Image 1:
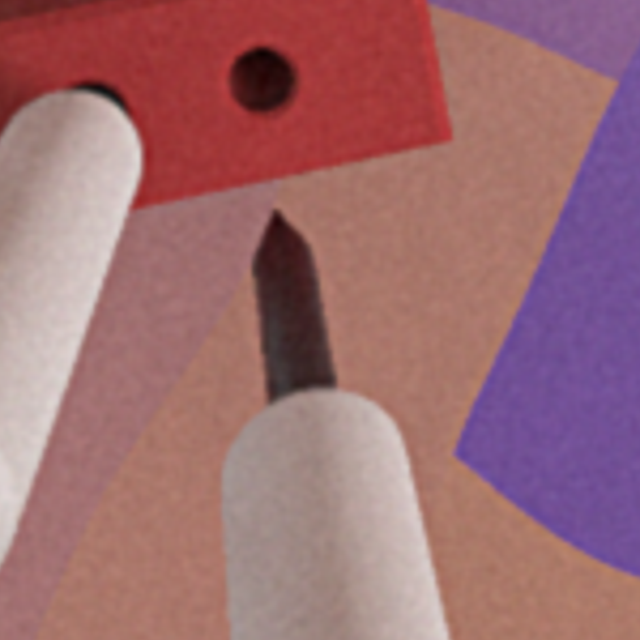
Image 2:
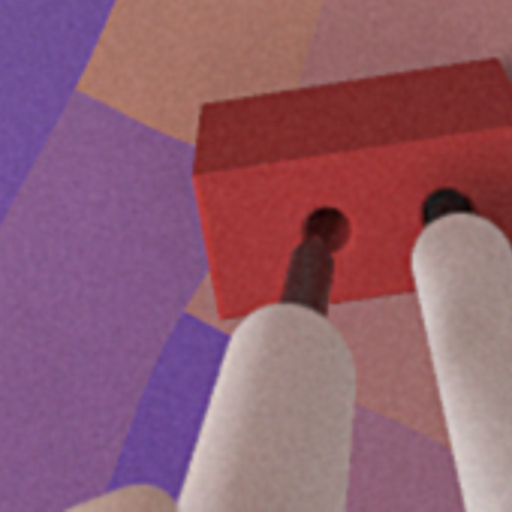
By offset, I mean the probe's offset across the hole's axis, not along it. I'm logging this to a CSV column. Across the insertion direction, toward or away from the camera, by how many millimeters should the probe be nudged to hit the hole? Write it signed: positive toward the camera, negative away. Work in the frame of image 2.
-6.5
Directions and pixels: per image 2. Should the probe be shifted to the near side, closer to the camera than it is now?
No
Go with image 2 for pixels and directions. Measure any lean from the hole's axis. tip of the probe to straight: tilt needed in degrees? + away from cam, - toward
-9.1°
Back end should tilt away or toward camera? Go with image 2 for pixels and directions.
away
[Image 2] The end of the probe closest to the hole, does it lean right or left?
It leans right.
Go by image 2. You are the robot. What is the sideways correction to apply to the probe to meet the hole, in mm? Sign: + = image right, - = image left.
+1.4 mm
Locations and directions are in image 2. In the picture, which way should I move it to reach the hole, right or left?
right
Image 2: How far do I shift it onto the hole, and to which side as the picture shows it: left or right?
1.4 mm to the right
